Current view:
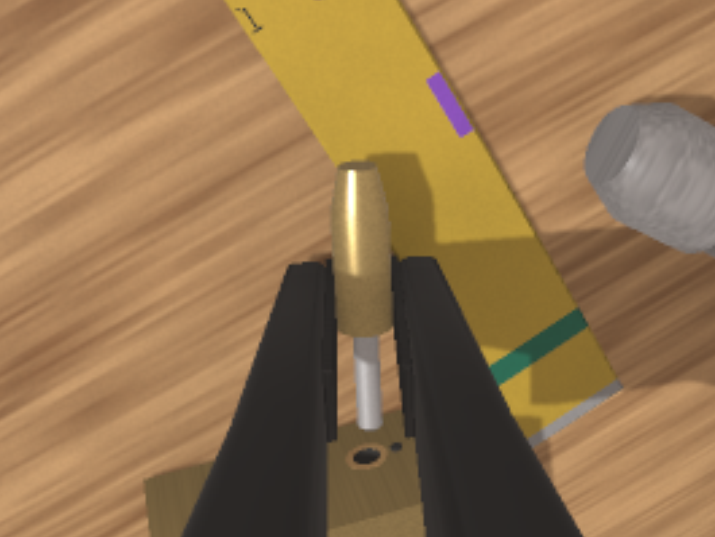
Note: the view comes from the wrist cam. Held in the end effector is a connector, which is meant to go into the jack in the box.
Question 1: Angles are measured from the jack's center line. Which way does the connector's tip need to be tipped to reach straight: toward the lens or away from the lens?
Away from the lens, by 4°.

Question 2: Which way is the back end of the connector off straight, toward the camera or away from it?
Away from the camera, by 4°.

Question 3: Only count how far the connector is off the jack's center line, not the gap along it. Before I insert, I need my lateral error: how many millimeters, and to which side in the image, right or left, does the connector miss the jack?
1.6 mm, right

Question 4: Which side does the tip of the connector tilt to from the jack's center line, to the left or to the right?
Left

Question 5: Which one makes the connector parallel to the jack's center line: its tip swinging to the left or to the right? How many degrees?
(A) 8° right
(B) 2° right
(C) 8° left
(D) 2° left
A

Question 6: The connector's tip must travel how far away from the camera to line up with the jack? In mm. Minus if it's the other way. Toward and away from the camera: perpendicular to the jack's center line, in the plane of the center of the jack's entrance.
-0.7
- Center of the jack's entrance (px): (366, 456)
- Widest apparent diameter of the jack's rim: 28 px
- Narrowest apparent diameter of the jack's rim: 16 px
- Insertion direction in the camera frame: [0.18, 0.88, 0.44]
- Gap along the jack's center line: 5.2 mm
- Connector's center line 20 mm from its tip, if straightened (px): (347, 320)
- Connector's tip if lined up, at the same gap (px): (361, 431)
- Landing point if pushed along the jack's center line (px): (375, 452)
